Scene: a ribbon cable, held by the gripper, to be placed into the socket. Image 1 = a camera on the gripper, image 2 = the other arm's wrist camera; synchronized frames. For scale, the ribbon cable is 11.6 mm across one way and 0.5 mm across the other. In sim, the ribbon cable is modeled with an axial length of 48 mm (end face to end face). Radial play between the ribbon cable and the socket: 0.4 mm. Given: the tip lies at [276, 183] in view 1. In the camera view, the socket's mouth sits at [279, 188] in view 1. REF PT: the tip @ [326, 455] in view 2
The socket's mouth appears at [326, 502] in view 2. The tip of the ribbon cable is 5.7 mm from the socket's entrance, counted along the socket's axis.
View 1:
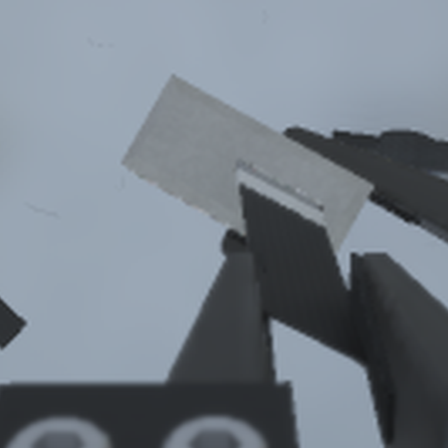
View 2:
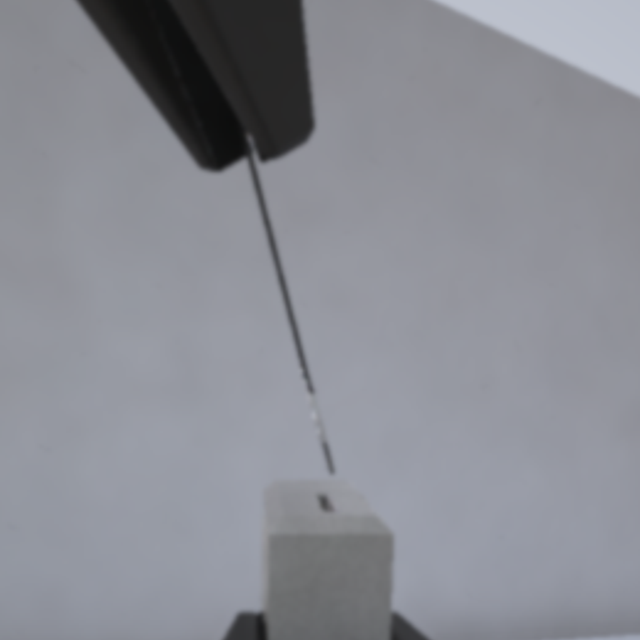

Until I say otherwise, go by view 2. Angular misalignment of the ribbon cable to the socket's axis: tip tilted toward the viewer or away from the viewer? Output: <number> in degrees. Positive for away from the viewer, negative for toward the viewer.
17
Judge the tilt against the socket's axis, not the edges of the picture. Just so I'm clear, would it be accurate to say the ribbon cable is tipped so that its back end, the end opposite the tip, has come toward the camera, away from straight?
Yes
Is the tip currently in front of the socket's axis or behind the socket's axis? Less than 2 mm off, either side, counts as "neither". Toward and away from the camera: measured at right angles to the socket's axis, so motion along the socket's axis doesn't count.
neither
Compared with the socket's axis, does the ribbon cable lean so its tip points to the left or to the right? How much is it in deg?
14° right
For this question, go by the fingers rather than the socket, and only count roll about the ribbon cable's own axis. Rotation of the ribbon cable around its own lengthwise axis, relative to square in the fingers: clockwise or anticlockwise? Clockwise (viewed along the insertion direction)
Clockwise
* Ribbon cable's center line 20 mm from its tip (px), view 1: [289, 233]
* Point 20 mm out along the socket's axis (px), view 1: [275, 171]
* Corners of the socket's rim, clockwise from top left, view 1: [241, 160], [324, 207], [319, 216], [235, 169]
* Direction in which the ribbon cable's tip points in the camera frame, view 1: [-0.02, -0.25, 0.97]
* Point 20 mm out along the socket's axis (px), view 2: [329, 333]
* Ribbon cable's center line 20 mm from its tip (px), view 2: [284, 293]
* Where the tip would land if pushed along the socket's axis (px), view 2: [325, 501]
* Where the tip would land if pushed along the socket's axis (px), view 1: [277, 187]
